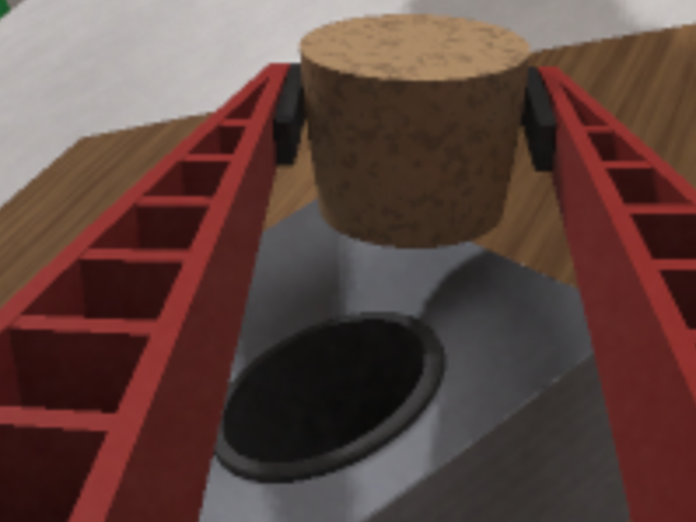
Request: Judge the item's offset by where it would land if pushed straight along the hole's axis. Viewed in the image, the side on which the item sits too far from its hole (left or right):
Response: Right
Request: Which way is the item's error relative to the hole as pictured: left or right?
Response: Right
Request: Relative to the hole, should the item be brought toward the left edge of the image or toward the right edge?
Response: It should be brought toward the left edge.
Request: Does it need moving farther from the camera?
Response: No.
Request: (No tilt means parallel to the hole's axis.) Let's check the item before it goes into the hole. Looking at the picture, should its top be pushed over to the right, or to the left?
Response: Left
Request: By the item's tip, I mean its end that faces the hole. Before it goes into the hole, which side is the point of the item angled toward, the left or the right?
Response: It's angled toward the left.
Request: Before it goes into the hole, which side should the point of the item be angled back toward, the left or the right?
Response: It should be angled back toward the right.
